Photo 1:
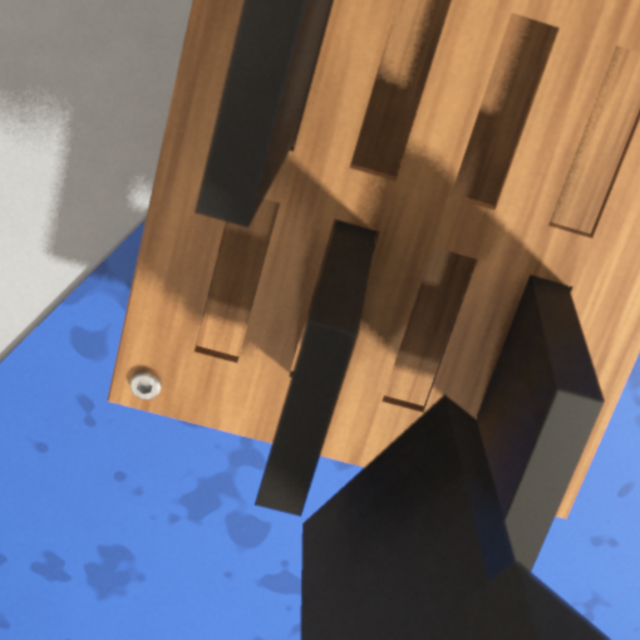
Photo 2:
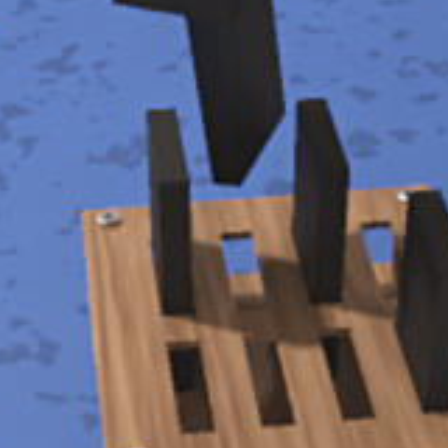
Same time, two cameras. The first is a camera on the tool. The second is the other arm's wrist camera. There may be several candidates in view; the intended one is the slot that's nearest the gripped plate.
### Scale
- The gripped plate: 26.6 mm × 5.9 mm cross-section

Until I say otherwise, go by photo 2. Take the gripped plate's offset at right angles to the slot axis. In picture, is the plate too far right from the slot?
Yes
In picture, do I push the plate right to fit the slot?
No
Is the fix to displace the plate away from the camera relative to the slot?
No
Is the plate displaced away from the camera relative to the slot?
Yes
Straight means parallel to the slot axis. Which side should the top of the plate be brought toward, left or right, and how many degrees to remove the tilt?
Right, 8°
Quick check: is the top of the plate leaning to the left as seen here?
Yes.
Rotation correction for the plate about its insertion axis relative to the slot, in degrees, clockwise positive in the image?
-28
